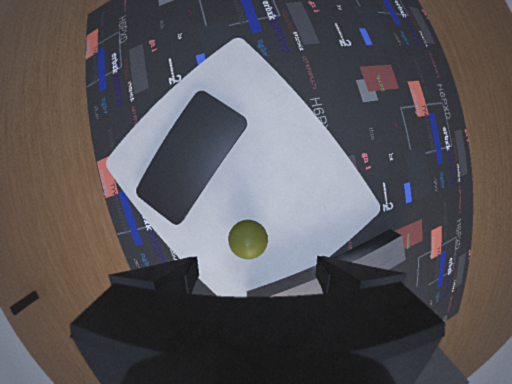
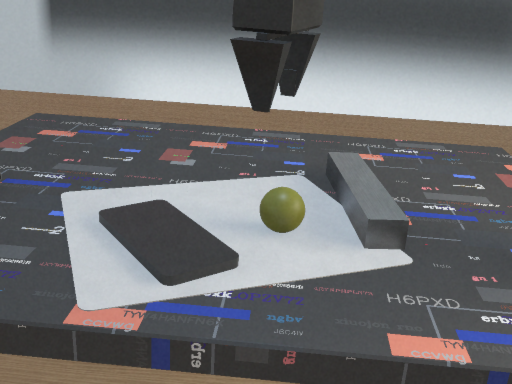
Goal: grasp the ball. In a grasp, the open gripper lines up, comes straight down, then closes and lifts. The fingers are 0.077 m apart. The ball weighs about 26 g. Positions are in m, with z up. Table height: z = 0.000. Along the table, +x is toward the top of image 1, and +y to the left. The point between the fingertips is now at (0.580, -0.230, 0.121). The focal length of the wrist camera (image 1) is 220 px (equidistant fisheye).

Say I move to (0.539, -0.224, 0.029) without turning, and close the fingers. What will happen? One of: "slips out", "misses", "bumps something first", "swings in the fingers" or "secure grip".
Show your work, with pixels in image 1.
Open fingertips: (216, 261) and (286, 261)
Their height above the table: 0.029 m
Way in: clear.
The fingers overlap it by 0.007 m from their tips.
They meet a corner or a slope.
That's too steep for friction to hold.
Answer: slips out
